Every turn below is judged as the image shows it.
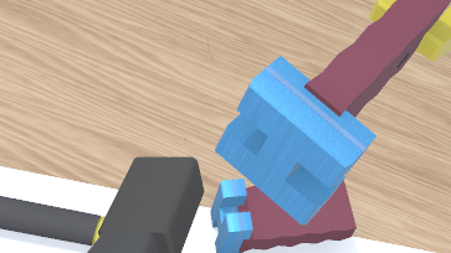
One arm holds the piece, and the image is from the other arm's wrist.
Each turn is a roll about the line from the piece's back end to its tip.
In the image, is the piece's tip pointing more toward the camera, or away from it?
toward
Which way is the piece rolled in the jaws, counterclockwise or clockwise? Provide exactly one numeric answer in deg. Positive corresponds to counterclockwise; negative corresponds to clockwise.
-6
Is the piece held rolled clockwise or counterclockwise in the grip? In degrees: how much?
6 deg clockwise
